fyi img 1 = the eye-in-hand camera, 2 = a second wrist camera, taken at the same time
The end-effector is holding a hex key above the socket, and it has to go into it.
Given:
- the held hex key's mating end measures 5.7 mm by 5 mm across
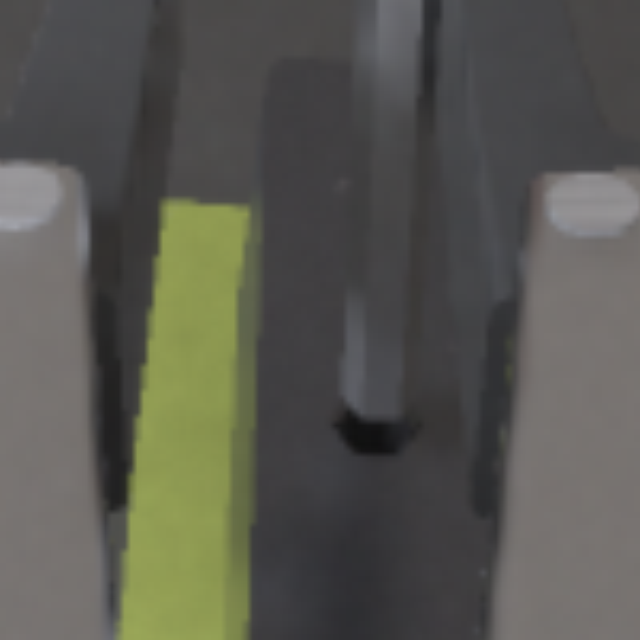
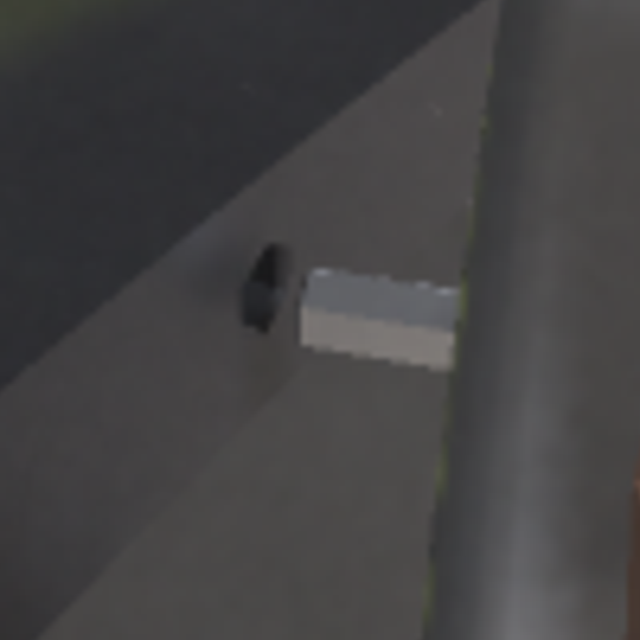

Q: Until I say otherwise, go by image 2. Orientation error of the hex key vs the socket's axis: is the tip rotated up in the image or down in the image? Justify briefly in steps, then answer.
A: Tip at [307, 305]
10 mm back along its center line: [452, 329]
If it were straight, that would be at [441, 357]
The difference has a component of 30.4 px up in the image
At about 15.45 px/mm, that's 30.4 / 15.45 = 2.0 mm
Its back end leans asin(2.0 / 10) = 12° that way, so its tip points down in the image
Final answer: Down

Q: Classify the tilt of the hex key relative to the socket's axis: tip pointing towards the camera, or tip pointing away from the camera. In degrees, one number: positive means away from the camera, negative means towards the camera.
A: -6

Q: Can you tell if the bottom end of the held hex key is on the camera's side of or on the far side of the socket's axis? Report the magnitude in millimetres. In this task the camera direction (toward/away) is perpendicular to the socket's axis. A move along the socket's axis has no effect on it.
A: 0.1 mm to the camera's side
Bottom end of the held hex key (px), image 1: [379, 399]
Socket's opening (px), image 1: [376, 422]
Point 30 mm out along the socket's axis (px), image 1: [432, 187]
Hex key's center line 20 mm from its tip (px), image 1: [389, 205]
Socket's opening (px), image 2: [265, 291]
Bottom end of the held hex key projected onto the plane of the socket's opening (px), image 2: [265, 289]
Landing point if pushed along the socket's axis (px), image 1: [374, 421]
